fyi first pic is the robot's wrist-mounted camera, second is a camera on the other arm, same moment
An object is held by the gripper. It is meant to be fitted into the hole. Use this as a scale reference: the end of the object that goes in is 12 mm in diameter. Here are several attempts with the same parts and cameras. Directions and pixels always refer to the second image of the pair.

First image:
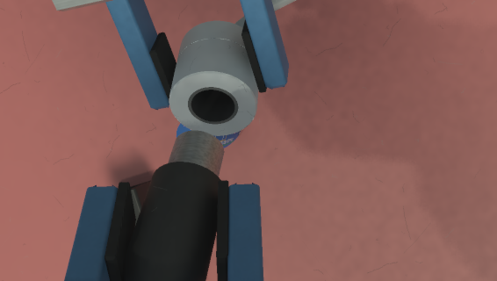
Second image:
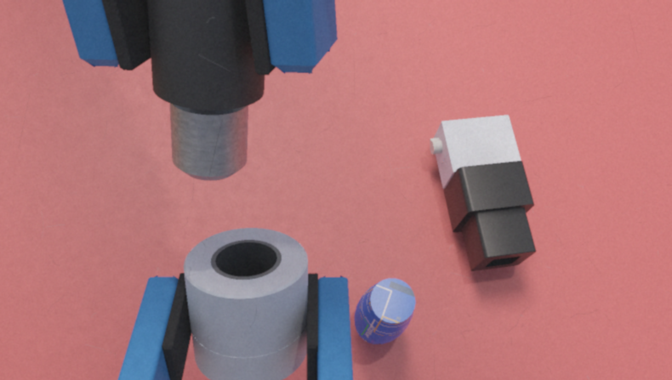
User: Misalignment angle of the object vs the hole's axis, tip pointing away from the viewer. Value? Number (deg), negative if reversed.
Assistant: 3

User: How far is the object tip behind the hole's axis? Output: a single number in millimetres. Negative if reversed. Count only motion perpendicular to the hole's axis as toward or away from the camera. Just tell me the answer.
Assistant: -11

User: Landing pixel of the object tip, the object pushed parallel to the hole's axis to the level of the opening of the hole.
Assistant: [221, 294]

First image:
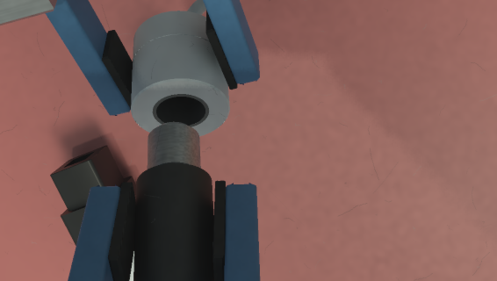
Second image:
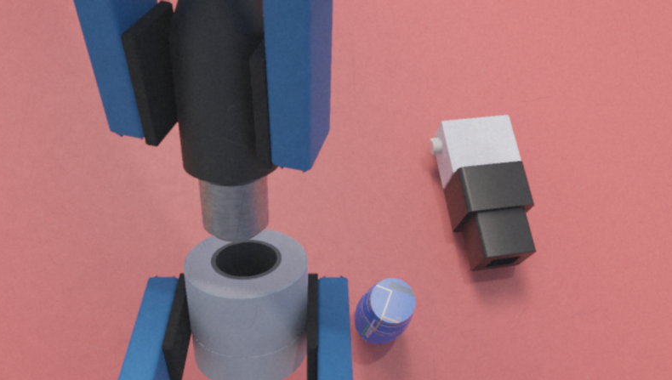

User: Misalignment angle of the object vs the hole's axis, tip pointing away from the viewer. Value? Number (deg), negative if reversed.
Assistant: 0

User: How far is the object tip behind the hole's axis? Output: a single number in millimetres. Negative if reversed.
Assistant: -7

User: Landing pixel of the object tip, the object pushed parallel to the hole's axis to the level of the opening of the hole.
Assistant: [240, 278]

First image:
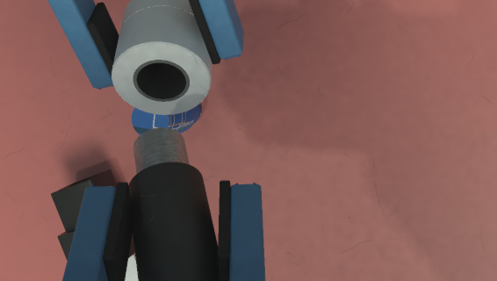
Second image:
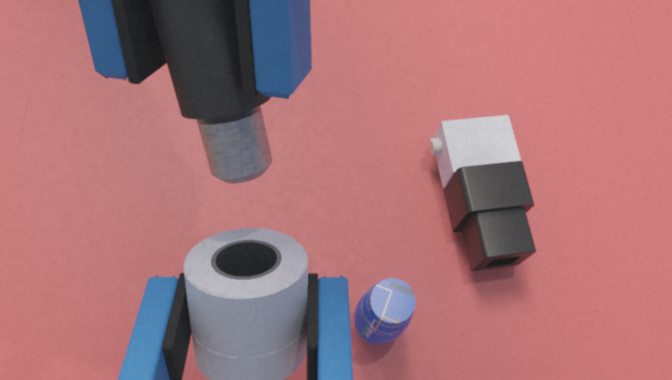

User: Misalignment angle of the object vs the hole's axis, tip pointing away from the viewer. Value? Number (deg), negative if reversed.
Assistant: -6

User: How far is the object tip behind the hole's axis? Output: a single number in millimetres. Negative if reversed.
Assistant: 2

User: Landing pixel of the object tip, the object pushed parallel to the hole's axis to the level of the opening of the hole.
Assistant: [248, 252]
